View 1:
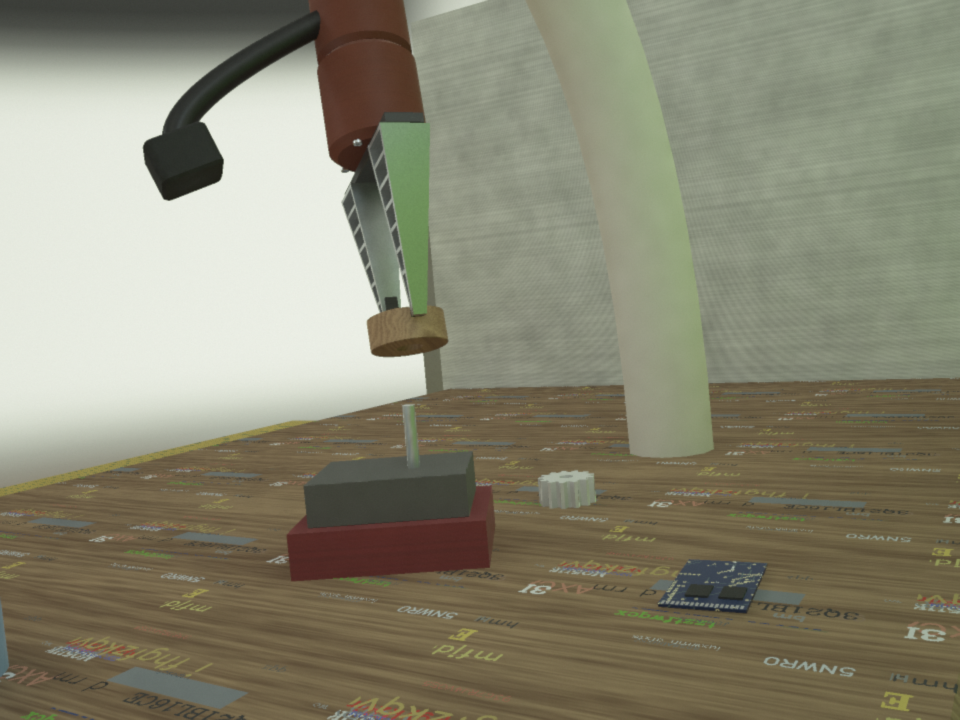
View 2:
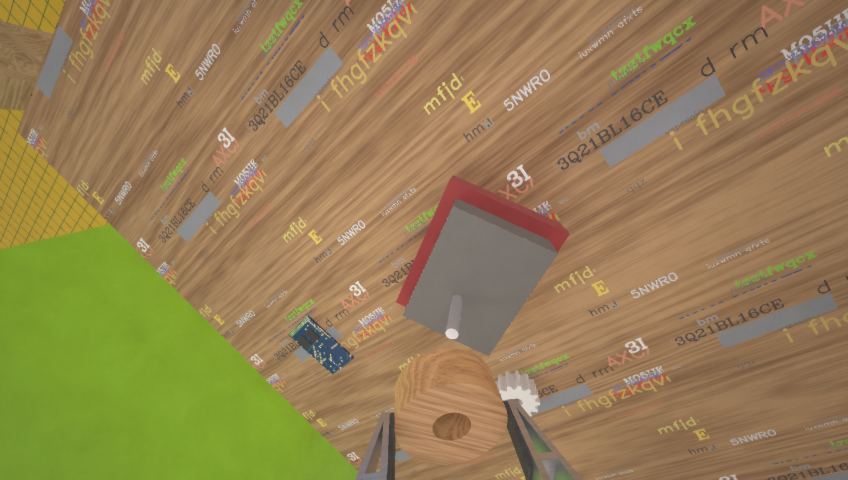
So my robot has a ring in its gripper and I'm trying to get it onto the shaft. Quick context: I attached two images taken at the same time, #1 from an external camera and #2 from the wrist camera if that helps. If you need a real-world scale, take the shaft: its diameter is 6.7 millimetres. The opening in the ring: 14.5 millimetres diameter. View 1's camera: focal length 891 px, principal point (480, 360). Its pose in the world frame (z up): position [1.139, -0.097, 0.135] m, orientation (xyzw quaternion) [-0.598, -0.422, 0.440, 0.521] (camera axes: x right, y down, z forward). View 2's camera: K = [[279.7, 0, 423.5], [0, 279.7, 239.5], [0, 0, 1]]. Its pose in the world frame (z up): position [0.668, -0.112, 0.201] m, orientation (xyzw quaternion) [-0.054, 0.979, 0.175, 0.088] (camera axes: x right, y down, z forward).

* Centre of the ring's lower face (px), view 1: (409, 347)
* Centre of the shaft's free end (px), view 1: (408, 405)
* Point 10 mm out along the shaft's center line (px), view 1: (406, 386)
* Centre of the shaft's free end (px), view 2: (451, 333)
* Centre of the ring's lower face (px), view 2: (444, 387)
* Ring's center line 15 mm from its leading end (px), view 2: (450, 421)
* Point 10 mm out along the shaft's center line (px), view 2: (449, 347)
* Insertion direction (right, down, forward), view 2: [0.19, -0.33, 0.92]
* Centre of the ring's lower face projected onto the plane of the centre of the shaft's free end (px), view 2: (451, 339)
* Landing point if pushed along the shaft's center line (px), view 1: (415, 404)
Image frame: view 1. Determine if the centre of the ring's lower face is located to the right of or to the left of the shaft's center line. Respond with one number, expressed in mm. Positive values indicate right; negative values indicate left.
3.7
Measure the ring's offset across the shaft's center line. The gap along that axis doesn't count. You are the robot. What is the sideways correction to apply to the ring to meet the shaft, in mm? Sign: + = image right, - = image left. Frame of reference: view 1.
-3.7 mm
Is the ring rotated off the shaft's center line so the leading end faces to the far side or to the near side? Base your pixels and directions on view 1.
Near side
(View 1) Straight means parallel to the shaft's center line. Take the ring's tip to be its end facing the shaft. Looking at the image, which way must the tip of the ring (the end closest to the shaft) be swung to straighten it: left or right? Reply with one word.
left
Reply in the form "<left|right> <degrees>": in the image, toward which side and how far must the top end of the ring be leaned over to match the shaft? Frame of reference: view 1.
right 3
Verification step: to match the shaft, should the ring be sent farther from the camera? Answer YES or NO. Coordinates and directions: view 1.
NO
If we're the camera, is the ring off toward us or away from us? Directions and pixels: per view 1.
away from us
